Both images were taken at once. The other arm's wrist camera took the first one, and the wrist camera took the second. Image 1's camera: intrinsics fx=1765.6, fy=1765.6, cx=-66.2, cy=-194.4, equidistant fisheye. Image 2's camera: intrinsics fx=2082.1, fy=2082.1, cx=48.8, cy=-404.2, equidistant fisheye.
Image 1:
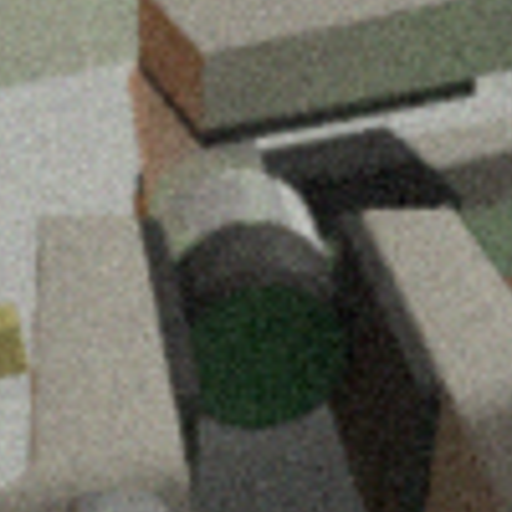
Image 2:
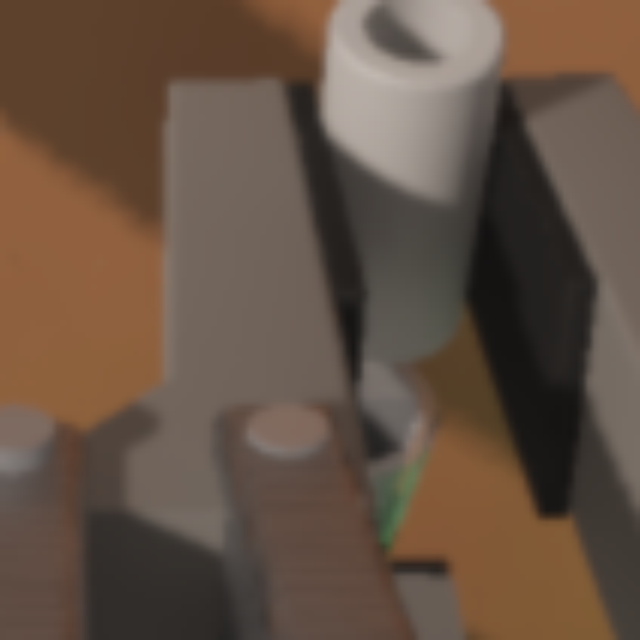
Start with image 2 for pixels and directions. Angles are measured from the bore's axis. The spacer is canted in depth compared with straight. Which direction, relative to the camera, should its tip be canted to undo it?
Toward the camera

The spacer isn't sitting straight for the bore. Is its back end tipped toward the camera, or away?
Toward

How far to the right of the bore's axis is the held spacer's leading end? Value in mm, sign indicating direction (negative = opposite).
0.5

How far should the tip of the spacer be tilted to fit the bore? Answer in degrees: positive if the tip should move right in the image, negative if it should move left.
-7°

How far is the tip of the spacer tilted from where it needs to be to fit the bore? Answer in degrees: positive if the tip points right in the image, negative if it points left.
+7°
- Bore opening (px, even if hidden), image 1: x=229, y=245
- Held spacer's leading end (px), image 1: x=210, y=206
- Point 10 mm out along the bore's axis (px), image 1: x=217, y=206
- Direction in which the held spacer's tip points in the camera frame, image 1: [-0.03, 0.31, -0.95]
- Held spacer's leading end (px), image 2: x=382, y=305
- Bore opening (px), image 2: x=343, y=402
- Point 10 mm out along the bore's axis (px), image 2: x=369, y=325
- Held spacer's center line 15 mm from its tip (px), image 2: x=400, y=174
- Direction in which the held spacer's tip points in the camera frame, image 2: [0.00, 0.89, 0.45]
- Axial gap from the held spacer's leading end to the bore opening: 11.8 mm
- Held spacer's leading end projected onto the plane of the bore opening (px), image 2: x=351, y=398
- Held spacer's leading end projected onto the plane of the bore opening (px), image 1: x=223, y=252

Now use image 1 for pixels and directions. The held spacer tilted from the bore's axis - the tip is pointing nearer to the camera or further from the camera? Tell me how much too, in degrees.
7° further

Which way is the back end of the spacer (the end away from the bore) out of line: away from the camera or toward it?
Toward it
